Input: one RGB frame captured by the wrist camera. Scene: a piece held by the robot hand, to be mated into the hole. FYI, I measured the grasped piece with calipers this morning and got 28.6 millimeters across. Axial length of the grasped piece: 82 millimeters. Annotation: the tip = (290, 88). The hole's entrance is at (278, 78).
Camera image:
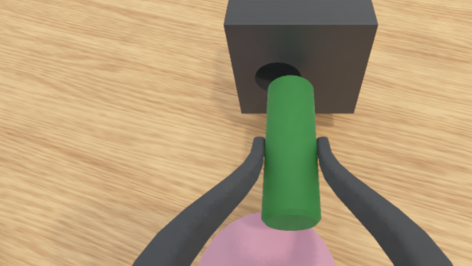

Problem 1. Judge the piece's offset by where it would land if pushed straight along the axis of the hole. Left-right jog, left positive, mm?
8.1 mm
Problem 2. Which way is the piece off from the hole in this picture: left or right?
right
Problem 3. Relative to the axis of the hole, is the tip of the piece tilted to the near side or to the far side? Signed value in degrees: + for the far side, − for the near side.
0
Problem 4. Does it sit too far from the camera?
No.
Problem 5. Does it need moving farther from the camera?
Yes.
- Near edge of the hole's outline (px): (278, 62)
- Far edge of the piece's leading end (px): (290, 100)
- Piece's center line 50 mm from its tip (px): (290, 160)
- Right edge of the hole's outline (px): (301, 79)
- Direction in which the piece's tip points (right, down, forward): [0.00, -0.78, 0.62]
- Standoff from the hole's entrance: 11.9 mm
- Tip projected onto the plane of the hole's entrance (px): (290, 74)
